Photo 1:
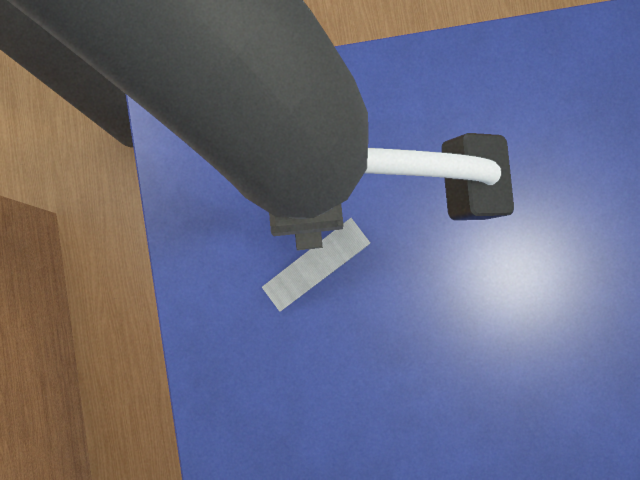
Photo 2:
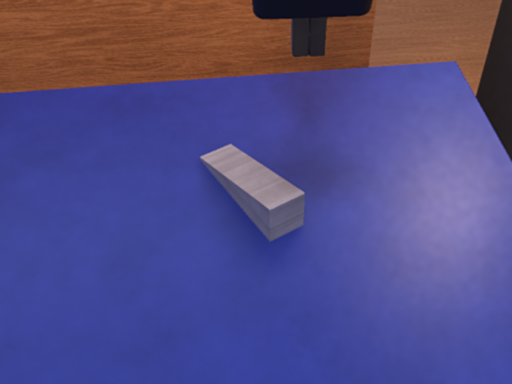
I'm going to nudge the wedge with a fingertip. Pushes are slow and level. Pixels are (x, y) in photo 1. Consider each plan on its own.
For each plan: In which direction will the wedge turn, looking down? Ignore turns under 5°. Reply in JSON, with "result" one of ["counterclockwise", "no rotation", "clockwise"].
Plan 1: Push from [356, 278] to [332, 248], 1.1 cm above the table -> {"result": "counterclockwise"}
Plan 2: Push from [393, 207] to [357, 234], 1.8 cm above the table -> {"result": "no rotation"}
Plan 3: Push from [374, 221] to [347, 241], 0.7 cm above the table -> {"result": "no rotation"}
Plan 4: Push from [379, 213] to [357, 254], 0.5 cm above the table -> {"result": "clockwise"}
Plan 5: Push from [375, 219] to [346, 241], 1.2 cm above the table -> {"result": "no rotation"}
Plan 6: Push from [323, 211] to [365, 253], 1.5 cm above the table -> {"result": "clockwise"}
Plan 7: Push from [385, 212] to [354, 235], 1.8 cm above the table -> {"result": "no rotation"}
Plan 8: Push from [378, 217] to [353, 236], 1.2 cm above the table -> {"result": "no rotation"}
